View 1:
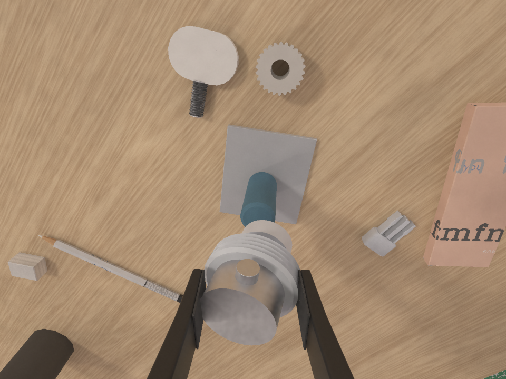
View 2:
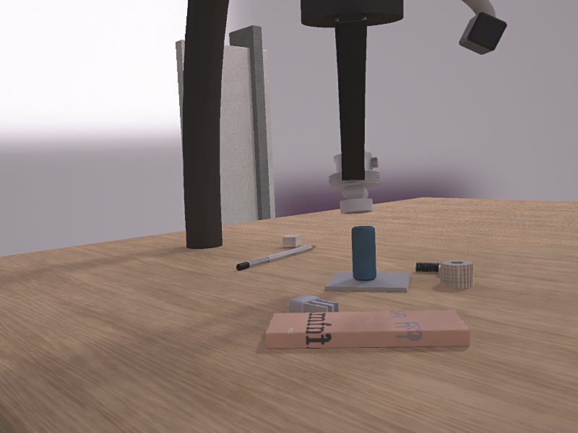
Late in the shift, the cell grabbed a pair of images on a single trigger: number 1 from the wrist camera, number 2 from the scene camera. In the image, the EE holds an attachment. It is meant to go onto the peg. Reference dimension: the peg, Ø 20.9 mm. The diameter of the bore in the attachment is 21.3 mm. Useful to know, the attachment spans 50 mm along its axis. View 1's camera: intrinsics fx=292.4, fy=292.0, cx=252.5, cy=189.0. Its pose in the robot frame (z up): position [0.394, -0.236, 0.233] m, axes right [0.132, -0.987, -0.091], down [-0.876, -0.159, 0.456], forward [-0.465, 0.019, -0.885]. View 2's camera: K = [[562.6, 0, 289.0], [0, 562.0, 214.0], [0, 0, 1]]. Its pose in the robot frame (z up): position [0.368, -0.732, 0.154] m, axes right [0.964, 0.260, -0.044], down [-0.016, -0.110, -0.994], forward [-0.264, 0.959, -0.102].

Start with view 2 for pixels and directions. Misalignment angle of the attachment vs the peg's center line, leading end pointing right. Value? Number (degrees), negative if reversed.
2.4
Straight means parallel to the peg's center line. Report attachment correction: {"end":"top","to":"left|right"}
{"end":"top","to":"right"}
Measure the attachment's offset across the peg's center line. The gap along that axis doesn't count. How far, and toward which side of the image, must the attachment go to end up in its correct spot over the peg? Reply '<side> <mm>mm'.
right 5.1mm
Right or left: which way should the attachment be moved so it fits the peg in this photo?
right
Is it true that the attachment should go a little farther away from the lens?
Yes
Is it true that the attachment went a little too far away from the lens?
No
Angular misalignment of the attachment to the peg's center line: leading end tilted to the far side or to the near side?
near side
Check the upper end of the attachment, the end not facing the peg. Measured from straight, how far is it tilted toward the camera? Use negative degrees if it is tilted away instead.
-11.3°
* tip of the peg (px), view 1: (257, 219)
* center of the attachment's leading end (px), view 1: (266, 241)
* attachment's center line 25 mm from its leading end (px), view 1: (253, 273)
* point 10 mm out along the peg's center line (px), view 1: (256, 228)
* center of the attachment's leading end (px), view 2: (356, 212)
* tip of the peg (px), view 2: (363, 227)
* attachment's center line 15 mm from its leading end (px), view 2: (355, 195)
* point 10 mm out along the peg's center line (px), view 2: (362, 215)
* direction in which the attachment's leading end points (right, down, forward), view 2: [0.06, 0.99, -0.10]
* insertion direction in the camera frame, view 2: [0.04, 0.99, 0.10]
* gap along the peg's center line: 13.9 mm
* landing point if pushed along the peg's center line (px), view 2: (357, 228)
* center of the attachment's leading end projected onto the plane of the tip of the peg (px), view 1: (267, 226)
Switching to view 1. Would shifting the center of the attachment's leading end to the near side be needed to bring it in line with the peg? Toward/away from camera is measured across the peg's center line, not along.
yes
